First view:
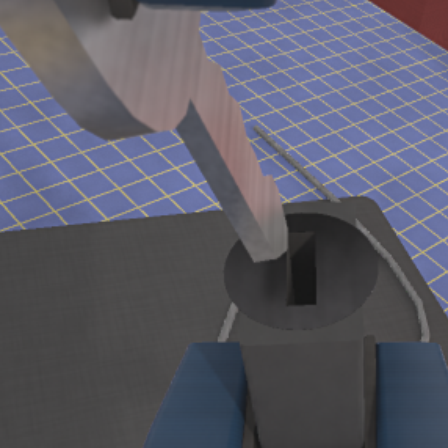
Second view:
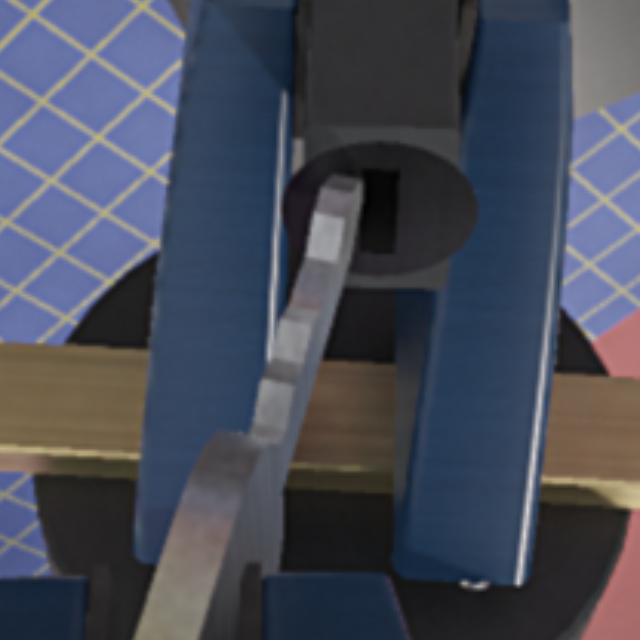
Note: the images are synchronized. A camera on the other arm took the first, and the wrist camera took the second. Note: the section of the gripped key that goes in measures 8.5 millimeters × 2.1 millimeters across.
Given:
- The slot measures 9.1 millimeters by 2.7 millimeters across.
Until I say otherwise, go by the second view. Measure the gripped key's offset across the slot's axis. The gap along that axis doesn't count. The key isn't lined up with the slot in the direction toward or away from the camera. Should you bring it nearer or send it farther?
Farther
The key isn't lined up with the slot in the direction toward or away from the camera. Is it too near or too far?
Too near
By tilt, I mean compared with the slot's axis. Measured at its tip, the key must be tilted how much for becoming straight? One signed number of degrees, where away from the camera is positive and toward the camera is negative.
+7°
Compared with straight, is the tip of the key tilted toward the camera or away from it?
The tip is tilted 7° toward the camera.
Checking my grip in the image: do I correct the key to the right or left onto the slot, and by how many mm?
Right, 2.4 mm
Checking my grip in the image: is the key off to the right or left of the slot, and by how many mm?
Left, 2.4 mm
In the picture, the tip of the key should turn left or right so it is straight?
left
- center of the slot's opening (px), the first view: (301, 267)
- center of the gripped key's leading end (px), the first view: (276, 240)
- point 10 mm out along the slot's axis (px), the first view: (293, 188)
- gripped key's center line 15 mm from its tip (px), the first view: (220, 134)
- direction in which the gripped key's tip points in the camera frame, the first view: [0.21, 0.56, 0.80]
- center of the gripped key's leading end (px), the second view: (346, 187)
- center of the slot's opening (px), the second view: (378, 212)
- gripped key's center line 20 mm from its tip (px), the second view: (274, 428)
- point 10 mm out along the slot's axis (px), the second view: (376, 318)
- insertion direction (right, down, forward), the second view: [0.05, -0.78, 0.62]
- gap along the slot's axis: 0.5 mm
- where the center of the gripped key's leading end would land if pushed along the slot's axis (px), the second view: (347, 182)
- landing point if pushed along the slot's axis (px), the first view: (276, 244)
